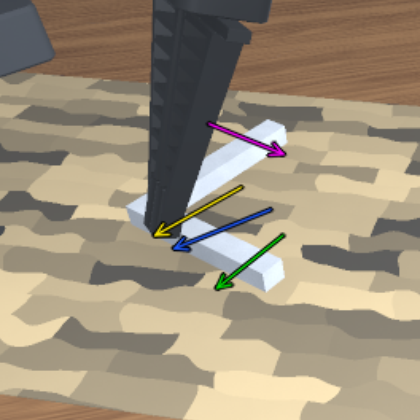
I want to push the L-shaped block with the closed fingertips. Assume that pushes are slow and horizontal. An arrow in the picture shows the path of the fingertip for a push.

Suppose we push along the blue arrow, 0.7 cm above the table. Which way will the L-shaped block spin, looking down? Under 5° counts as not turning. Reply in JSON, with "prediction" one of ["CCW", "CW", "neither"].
{"prediction": "CW"}
